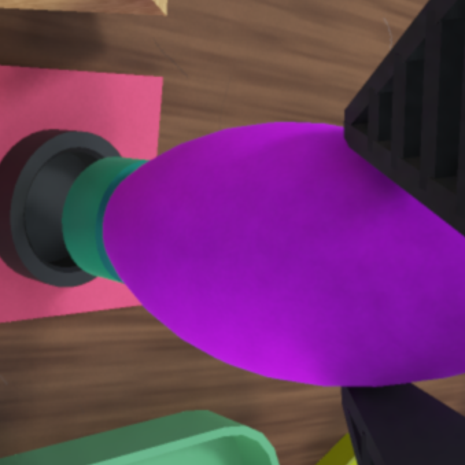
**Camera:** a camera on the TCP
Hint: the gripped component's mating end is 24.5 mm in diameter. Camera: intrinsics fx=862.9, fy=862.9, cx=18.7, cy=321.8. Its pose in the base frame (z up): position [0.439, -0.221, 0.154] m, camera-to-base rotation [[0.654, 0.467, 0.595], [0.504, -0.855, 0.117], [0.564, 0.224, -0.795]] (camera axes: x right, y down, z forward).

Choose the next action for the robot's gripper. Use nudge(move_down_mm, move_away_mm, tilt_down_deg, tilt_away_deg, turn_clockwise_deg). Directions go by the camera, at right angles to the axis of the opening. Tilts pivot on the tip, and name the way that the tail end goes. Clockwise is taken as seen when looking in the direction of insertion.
nudge(0.1, -0.1, 0, 0, 0)

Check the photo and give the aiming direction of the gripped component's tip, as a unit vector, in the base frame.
[0.01, 0.00, -1.00]

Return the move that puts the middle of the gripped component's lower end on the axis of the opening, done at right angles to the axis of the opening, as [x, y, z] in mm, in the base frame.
[-0.1, -0.1, 0.0]

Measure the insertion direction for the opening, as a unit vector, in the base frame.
[0.00, 0.00, -1.00]
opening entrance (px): x=75, y=211
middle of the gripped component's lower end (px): x=107, y=216
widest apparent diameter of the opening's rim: 117 px
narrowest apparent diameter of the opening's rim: 90 px
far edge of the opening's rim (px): x=118, y=219
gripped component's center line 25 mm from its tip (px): x=196, y=233
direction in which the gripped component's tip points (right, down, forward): [-0.56, -0.22, 0.80]

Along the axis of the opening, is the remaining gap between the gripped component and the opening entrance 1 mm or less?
no
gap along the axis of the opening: 10.5 mm
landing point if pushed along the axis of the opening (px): x=75, y=210
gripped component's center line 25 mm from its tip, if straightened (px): x=196, y=234
